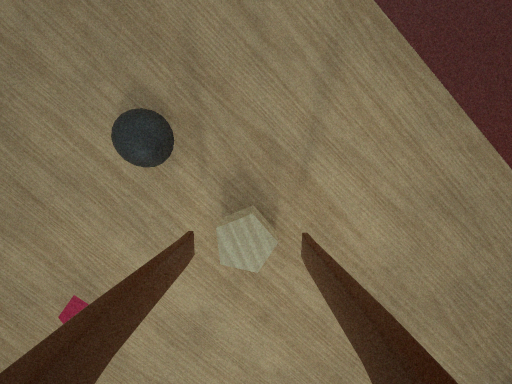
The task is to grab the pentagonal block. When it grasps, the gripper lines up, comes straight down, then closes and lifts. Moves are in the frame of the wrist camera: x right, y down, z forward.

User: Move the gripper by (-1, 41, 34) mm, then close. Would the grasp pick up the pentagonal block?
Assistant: No.

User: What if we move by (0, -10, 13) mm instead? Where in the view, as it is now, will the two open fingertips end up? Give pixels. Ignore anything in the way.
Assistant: (199, 226) and (297, 228)

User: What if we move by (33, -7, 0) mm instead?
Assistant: (239, 233) and (347, 234)

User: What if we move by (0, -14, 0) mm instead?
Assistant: (194, 224) and (301, 225)

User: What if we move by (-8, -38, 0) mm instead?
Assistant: (183, 191) and (290, 192)

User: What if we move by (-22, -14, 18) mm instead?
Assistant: (173, 220) and (268, 221)

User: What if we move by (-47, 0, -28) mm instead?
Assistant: (101, 254) and (232, 256)
